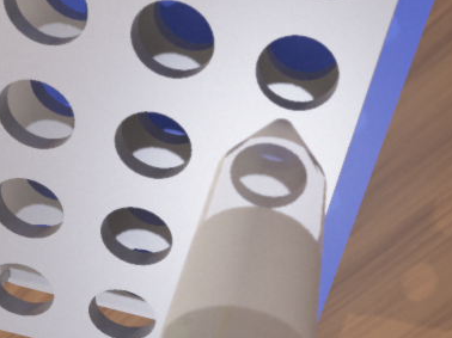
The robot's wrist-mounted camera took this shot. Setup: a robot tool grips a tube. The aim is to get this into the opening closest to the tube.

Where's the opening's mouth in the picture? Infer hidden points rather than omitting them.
(297, 74)
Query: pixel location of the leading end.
(281, 128)
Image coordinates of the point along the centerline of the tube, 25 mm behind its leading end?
(270, 186)
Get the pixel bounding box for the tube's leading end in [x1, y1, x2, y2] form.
[269, 118, 294, 138]
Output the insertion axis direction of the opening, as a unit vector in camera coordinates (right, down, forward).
[0.07, -0.40, 0.92]
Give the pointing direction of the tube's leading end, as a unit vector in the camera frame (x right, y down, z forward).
[0.05, -0.44, 0.90]
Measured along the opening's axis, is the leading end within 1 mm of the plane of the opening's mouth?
No
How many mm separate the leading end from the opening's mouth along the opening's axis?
38.7 mm
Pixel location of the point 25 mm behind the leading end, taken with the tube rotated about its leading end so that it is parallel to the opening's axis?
(268, 181)
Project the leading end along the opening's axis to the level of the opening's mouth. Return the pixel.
(296, 68)
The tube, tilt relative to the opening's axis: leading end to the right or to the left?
Left
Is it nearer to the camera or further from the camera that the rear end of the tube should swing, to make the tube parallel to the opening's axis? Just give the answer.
Nearer
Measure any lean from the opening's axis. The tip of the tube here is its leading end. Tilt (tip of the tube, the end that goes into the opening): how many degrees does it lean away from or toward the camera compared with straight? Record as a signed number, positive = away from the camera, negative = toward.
-2.6°
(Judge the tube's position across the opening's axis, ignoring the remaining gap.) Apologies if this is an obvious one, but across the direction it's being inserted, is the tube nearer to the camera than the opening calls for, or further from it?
nearer
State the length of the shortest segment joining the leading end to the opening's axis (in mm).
1.9 mm
